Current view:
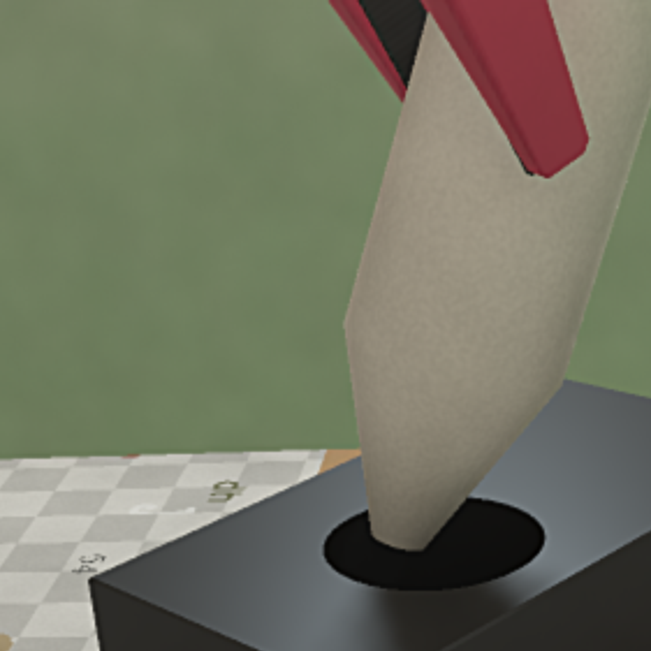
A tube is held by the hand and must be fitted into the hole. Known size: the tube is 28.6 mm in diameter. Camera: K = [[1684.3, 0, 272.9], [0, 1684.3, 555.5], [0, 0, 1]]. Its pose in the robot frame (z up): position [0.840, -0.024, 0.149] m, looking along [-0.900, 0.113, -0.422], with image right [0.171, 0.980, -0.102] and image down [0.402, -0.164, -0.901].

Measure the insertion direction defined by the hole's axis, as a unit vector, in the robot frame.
[0.00, 0.00, -1.00]

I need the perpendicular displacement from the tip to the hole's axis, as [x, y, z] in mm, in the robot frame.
[-1.0, 4.9, 0.0]

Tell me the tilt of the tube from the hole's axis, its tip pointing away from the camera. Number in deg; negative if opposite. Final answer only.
-8

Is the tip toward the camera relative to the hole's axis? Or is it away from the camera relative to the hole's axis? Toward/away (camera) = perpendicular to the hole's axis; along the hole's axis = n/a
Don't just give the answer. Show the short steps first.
Tip at x=397, y=540, hole at x=433, y=541
Gap along the axis ≈ 1.5 mm
Pushed straight in, it lands at x=398, y=550
Its miss has a component of 6.5 px toward the camera
Scale that way ≈ 3.21 px/mm
Offset = 6.5 / 3.21 = 2.0 mm
Final answer: Toward

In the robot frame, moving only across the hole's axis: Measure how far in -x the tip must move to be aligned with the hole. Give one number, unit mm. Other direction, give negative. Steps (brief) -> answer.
Move right ≈ 4.6 mm, along [0.22, 0.98, 0.00]
Move away from the camera ≈ 2.0 mm, along [-0.98, 0.22, 0.00]
x: 4.6 × 0.22 + 2.0 × -0.98 = -0.9 mm
Final answer: 0.9

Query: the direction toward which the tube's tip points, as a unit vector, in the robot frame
[0.05, -0.36, -0.93]

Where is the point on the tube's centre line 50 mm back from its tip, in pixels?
x=508, y=162

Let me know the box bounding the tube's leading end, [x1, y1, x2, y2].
[371, 529, 424, 550]

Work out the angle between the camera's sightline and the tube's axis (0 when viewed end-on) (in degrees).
74°

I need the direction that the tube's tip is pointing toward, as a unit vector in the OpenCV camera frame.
[-0.25, 0.92, 0.30]
